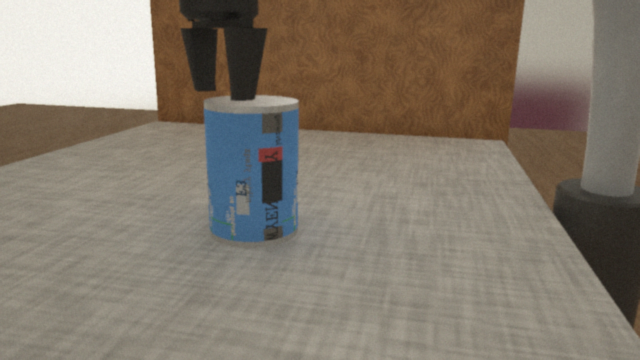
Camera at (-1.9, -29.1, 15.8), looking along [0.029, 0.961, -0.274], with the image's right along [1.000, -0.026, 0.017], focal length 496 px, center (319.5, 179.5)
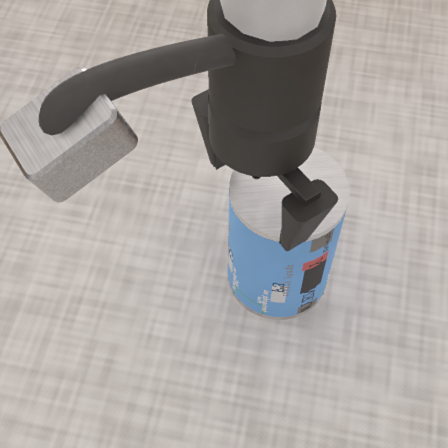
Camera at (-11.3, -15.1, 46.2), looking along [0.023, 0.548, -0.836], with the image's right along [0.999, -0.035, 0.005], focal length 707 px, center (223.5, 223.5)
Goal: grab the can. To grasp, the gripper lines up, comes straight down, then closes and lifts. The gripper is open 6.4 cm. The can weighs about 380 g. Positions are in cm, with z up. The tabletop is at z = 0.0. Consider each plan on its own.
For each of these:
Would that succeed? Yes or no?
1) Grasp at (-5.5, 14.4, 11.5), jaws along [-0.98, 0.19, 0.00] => No
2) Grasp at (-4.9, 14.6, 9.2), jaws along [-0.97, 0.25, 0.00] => No
